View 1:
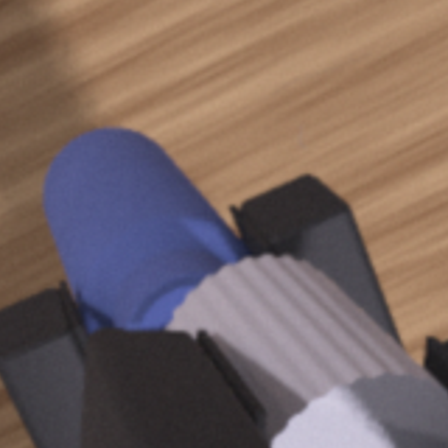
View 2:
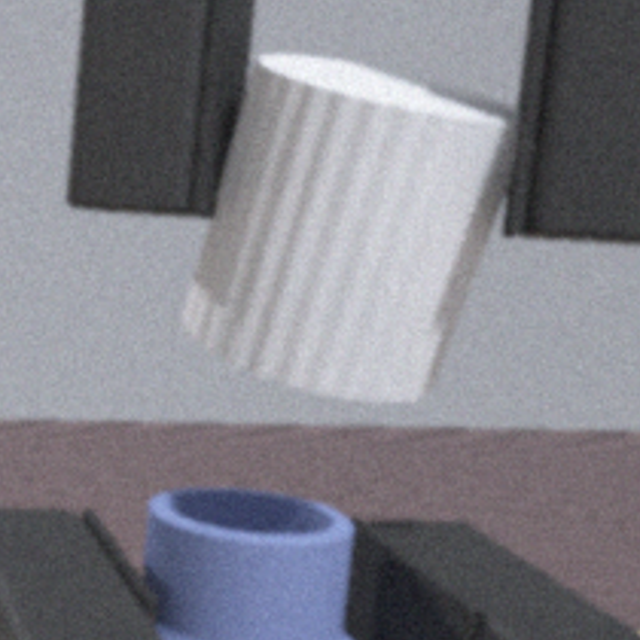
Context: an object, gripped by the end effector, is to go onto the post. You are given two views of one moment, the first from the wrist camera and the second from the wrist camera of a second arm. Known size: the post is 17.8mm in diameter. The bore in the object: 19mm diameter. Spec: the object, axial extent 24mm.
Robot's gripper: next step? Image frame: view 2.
Swing the object's back end 10.9° left and 10.6° away from the camera, pivoting on its leading end. Shift the object 3.4 mm left and 5.2 mm towards the camera. Then guide it straight on.
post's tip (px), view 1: (194, 339)
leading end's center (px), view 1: (251, 342)
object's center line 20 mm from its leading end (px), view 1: (339, 446)
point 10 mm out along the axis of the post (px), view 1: (212, 371)
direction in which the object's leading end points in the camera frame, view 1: [-0.24, -0.41, 0.88]
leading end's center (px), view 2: (305, 348)
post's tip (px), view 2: (249, 511)
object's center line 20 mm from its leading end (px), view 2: (375, 134)
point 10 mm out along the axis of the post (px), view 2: (259, 402)
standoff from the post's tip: 14.5 mm
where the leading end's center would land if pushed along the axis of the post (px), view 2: (289, 502)
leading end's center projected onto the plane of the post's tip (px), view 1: (221, 299)
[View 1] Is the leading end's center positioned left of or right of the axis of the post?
right
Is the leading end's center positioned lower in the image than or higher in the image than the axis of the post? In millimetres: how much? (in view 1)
higher, 5.4 mm
